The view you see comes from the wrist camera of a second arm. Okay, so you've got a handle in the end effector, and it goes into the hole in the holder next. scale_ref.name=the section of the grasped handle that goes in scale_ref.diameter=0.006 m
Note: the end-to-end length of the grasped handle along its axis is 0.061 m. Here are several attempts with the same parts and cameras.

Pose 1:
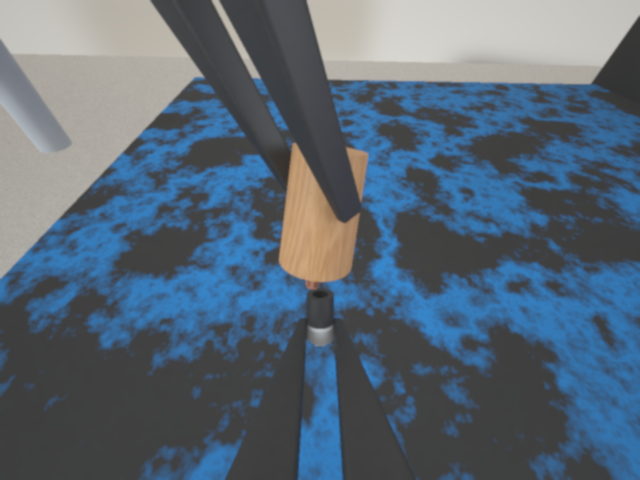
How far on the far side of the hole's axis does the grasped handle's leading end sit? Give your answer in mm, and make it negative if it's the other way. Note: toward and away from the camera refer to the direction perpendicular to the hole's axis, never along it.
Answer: -1.9
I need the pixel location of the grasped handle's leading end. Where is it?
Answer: (312, 285)
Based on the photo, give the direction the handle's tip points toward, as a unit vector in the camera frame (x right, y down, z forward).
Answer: [-0.12, 0.90, 0.41]

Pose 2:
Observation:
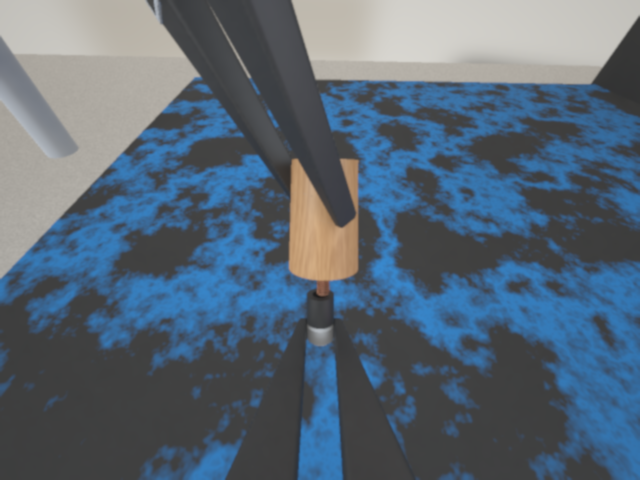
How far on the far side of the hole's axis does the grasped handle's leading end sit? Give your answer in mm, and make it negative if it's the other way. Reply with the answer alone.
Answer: 0.8
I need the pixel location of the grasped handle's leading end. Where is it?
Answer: (323, 293)
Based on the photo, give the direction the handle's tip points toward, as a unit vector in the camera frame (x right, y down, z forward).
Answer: [-0.01, 0.97, 0.24]

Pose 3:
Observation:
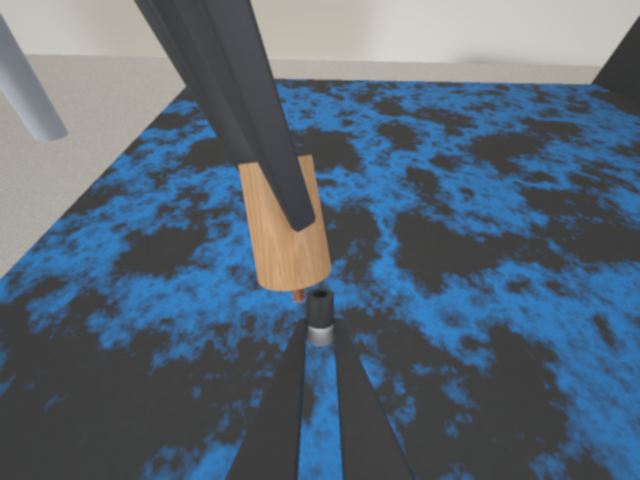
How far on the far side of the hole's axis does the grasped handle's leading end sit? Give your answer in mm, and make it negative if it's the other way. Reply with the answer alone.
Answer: -5.2
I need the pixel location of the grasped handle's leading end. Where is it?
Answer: (299, 298)
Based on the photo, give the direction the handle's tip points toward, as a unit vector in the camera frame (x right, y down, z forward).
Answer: [0.13, 0.95, 0.30]

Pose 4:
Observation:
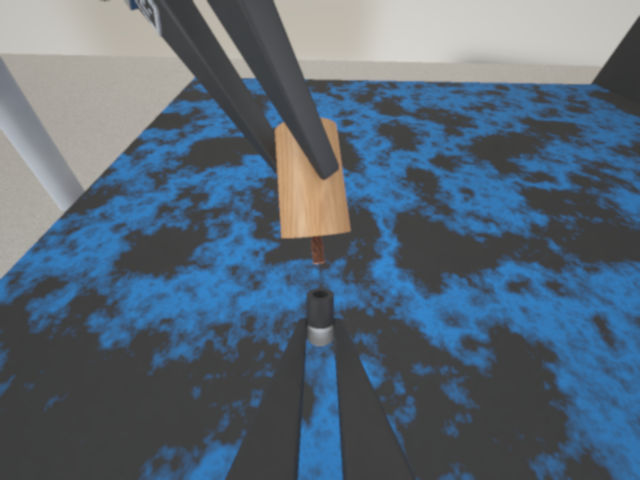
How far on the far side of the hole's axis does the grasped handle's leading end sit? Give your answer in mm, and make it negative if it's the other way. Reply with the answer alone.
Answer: 1.3
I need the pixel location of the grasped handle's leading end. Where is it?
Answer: (318, 262)
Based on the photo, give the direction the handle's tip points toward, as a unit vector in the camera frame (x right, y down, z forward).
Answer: [0.10, 0.99, 0.05]

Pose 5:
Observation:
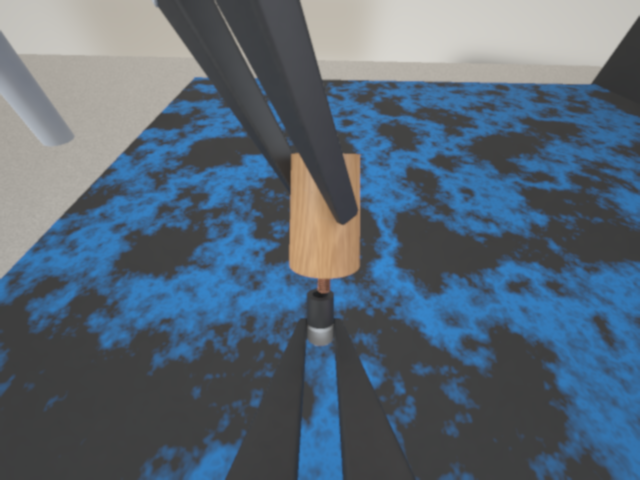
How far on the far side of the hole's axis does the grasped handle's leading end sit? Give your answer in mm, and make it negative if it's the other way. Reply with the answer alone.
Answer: -0.3
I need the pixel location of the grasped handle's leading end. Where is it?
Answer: (324, 289)
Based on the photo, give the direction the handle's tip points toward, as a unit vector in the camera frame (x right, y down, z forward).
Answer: [-0.01, 0.96, 0.27]
